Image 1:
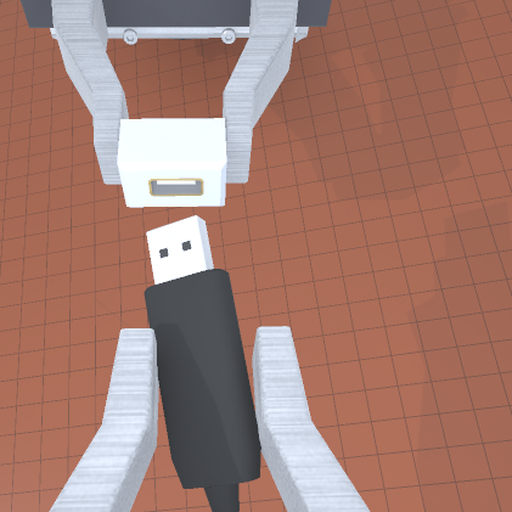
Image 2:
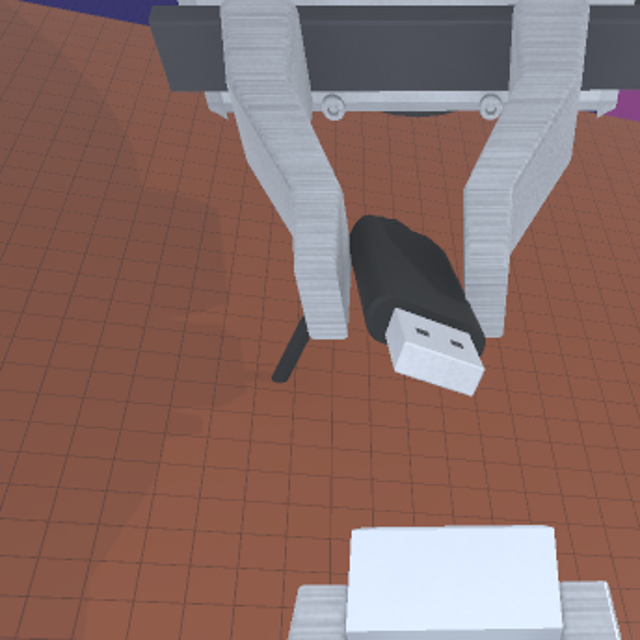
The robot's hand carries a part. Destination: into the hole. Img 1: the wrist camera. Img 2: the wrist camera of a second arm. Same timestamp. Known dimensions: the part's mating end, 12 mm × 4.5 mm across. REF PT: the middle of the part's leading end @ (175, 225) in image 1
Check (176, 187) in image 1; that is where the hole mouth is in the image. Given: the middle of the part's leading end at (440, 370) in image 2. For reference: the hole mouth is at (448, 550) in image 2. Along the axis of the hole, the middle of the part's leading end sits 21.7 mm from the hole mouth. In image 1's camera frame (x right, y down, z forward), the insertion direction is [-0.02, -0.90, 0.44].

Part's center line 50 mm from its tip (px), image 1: (218, 466)
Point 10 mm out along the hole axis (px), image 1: (175, 219)
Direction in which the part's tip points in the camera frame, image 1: [-0.18, -0.98, 0.13]
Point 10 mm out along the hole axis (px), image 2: (447, 491)
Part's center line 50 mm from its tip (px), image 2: (397, 248)
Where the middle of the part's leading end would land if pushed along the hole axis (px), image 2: (441, 498)
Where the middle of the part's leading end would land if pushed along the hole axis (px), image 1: (176, 150)
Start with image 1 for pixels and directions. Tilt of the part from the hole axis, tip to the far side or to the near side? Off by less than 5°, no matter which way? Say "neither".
Near side
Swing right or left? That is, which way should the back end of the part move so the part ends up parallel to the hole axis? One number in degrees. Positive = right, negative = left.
-10.5
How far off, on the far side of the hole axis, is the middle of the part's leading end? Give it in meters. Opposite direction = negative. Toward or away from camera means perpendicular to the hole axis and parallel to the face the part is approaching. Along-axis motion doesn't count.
-0.0120
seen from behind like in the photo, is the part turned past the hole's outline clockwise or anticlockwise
anticlockwise
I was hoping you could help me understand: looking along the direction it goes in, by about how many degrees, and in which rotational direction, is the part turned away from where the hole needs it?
25.3° counterclockwise
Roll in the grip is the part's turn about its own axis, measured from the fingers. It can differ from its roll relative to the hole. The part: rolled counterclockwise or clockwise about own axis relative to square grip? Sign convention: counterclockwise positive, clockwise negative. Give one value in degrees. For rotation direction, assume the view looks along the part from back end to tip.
+23.8
